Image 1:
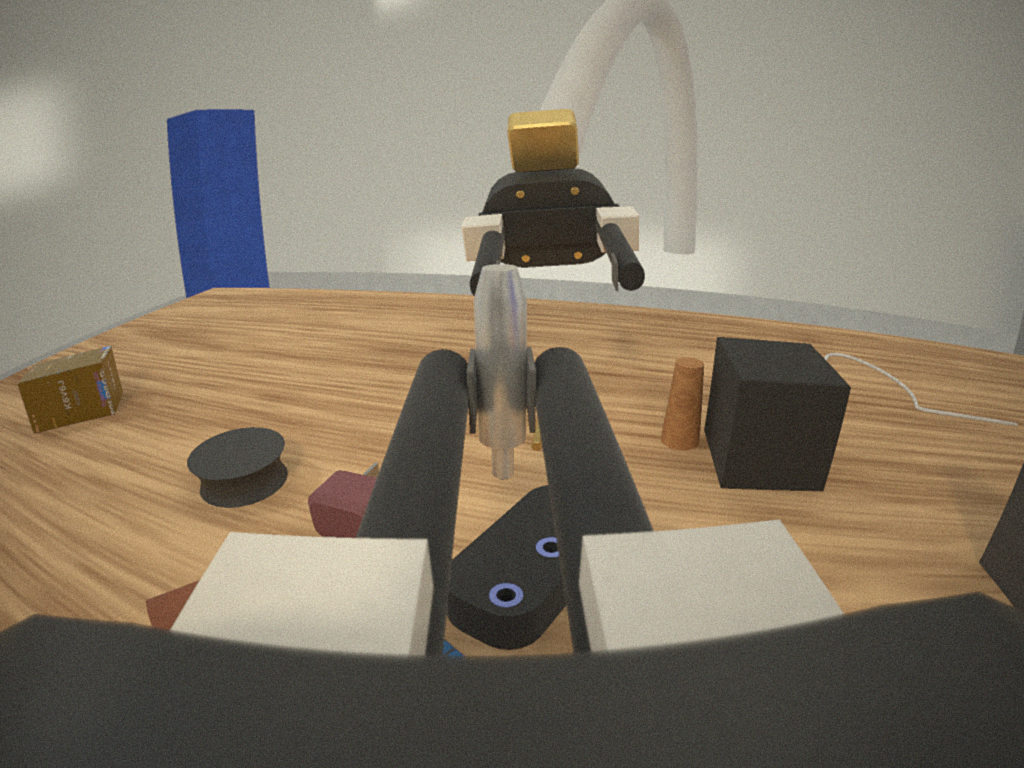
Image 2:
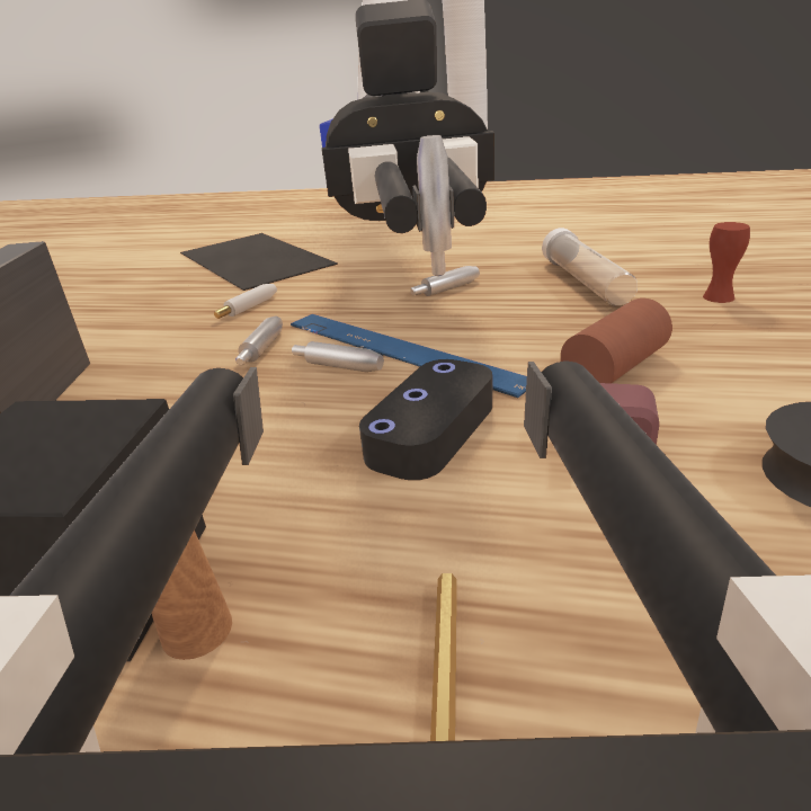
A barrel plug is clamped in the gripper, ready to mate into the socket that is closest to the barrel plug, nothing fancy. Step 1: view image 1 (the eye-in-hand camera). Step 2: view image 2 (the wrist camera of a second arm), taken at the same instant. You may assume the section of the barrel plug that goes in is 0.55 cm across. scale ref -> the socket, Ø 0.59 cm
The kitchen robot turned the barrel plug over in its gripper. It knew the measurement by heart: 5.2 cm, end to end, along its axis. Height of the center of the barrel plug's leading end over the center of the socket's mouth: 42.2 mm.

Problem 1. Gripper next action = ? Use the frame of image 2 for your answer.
It's lined up and straight, so push it straight in.
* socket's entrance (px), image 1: (506, 594)
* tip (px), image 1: (503, 475)
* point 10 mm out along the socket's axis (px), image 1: (505, 570)
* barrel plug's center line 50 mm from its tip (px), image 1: (499, 276)
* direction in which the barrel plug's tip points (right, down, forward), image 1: [0.01, 0.92, 0.40]
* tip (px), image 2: (439, 274)
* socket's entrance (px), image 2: (444, 367)
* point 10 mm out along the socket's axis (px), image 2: (442, 346)
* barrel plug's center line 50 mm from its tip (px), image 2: (431, 142)
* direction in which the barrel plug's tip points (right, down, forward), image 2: [0.08, 0.86, 0.50]
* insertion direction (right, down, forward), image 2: [0.08, 0.86, 0.50]
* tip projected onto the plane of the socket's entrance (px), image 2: (444, 367)
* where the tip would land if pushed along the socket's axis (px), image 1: (506, 594)
